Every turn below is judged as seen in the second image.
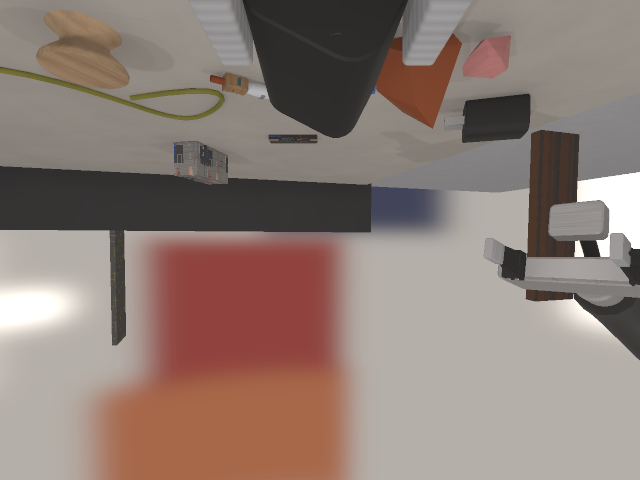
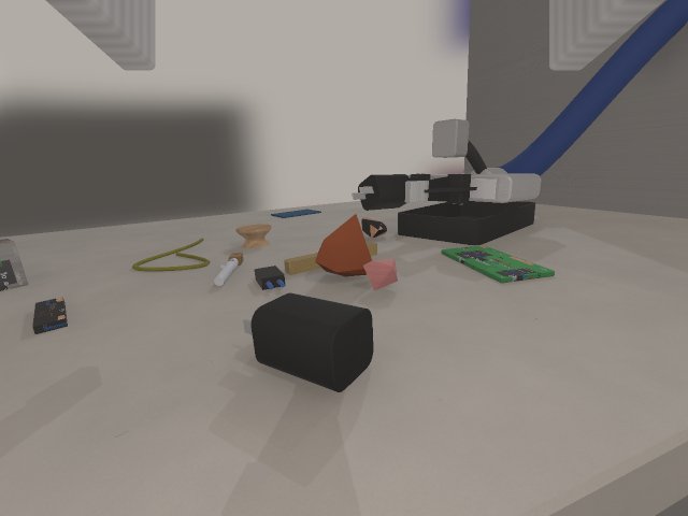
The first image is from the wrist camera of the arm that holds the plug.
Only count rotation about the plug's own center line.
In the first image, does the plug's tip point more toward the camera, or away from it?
away
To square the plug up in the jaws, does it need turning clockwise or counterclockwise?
clockwise
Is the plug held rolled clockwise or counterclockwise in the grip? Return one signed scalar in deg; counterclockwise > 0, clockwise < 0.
27.1
